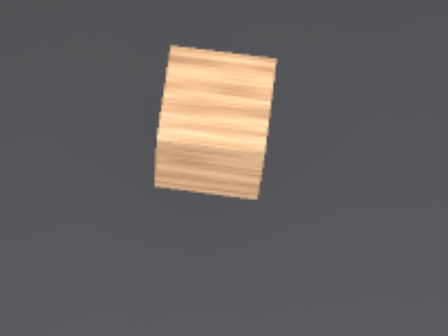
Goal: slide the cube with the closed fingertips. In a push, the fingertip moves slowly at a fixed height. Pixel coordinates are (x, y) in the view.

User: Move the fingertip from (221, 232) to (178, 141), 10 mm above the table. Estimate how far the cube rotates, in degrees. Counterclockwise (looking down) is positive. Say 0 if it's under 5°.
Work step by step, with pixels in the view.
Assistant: In the view, it goes mostly up.
The center of mass is at (214, 123). Projected to the push's height, it's at (213, 134).
The push's line passes left of the center of mass.
Pushing up, left of the center of mass, turns it clockwise.
Answer: -35
